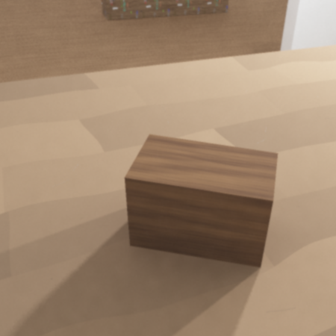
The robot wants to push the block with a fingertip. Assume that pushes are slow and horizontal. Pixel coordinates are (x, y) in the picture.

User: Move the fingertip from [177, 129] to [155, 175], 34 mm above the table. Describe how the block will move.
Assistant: It slides, and turns counterclockwise by about 40° (seen from above).
